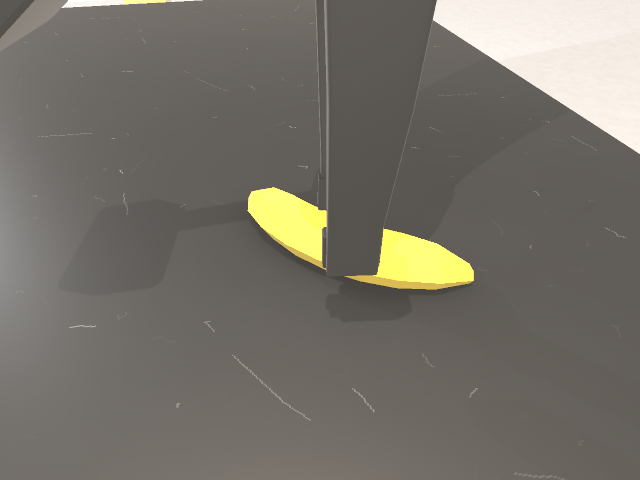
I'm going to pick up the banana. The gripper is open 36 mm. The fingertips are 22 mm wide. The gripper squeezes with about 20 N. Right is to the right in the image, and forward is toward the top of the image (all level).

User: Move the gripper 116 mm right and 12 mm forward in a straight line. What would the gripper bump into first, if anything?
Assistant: Nothing
